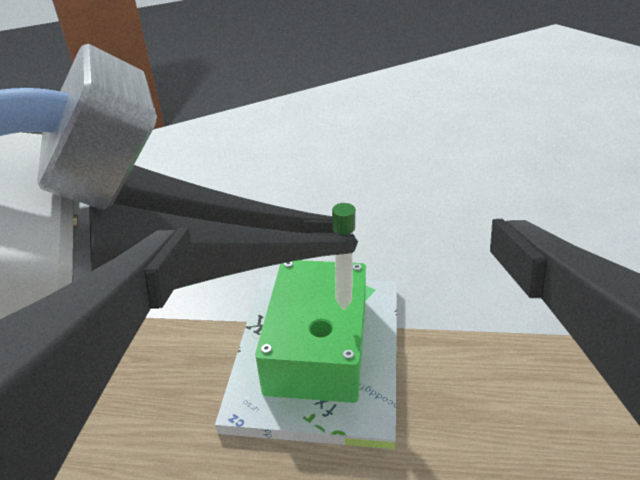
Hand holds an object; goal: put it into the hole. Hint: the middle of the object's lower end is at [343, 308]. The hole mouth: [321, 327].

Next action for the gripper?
Move the object 12.4 mm left and 3.8 mm to the near side. Then guide it straight in.
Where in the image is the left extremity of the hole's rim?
[309, 328]
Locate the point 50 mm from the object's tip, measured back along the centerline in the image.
[343, 234]
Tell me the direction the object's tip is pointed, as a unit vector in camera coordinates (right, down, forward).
[0.03, 0.78, 0.63]
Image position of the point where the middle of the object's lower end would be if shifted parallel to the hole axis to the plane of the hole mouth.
[344, 322]
